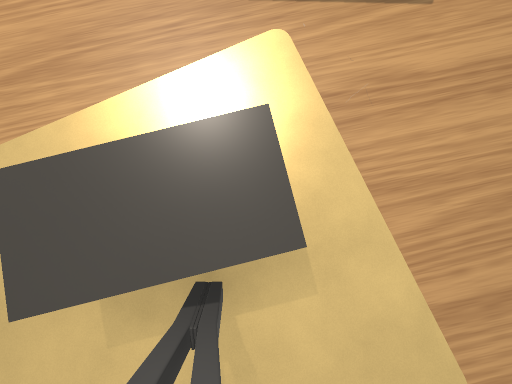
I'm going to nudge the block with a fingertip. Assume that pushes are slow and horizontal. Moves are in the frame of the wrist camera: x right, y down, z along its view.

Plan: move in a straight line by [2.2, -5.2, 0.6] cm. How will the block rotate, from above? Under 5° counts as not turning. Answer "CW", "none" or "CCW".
CCW
